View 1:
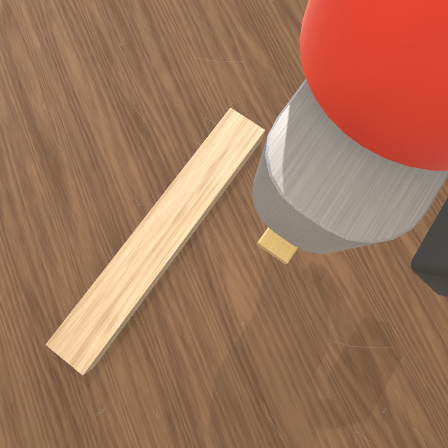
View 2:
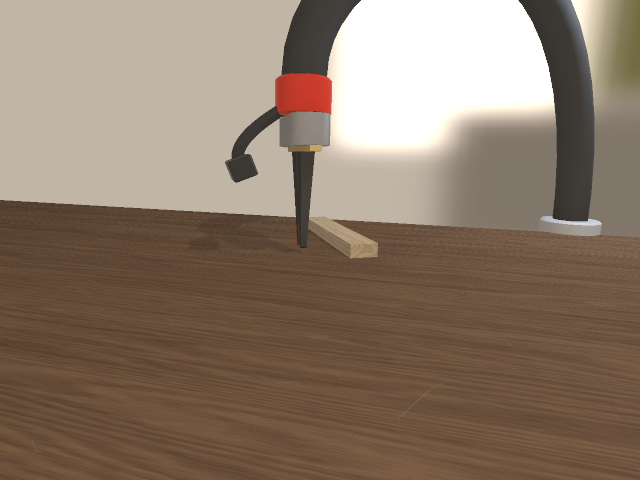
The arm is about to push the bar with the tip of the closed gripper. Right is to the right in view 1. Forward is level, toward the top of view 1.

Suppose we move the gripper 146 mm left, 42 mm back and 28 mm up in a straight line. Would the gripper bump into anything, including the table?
No.
